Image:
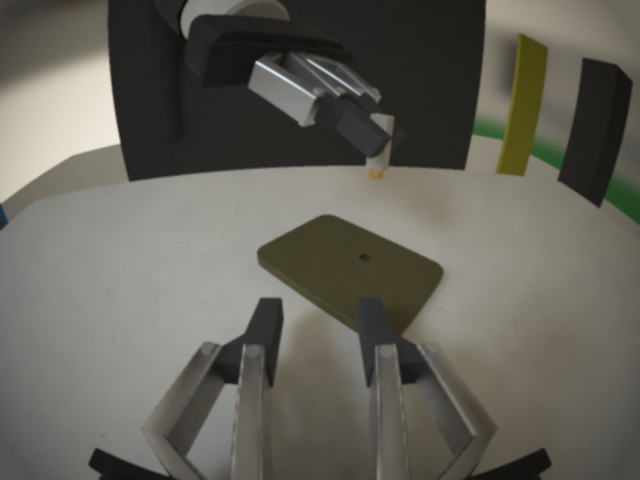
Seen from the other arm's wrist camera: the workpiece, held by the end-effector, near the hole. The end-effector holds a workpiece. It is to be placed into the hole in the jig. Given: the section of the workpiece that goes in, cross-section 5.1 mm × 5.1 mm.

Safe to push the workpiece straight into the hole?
Yes. It's lined up and straight, so push it straight in.

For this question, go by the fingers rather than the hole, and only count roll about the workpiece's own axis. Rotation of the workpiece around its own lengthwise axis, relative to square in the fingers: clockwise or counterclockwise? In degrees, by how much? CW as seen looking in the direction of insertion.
Hard to tell from this view: somewhere between 23 degrees clockwise and 22 degrees counterclockwise. A closer look or another angle would help.

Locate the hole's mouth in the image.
[365, 257]

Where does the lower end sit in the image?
[375, 177]

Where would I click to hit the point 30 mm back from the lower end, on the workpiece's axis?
[382, 117]

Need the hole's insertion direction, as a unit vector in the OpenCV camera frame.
[-0.02, 0.83, 0.56]

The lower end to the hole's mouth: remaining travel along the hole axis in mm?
50 mm

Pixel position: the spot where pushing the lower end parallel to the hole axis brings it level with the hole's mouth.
[365, 257]
